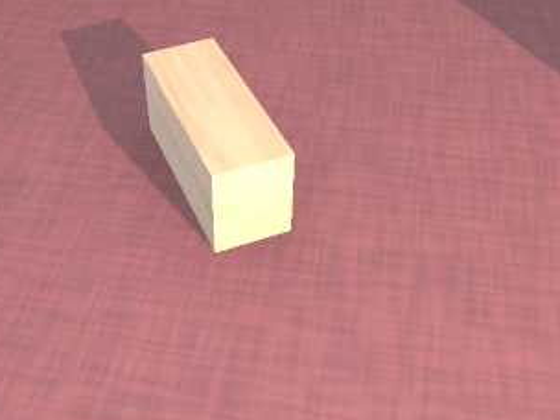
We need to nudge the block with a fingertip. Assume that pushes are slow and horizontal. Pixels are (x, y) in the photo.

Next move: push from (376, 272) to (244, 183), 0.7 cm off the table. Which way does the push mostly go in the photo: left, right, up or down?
left

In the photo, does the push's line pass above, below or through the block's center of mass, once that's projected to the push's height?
Through it

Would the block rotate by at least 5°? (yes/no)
no
